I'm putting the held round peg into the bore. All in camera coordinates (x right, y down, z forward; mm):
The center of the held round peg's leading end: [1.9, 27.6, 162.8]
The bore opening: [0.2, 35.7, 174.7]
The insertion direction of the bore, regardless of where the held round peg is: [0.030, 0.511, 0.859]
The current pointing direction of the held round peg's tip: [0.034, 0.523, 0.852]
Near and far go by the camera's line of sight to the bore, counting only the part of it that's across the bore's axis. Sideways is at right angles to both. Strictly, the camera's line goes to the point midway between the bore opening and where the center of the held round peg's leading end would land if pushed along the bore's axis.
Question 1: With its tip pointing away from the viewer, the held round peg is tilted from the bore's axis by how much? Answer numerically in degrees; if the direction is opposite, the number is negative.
-1
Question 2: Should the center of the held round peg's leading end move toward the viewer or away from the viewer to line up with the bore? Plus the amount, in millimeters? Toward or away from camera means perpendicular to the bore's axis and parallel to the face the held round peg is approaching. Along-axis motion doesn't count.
Toward, 1 mm
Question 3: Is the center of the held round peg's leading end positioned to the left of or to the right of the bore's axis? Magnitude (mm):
Right, 2 mm
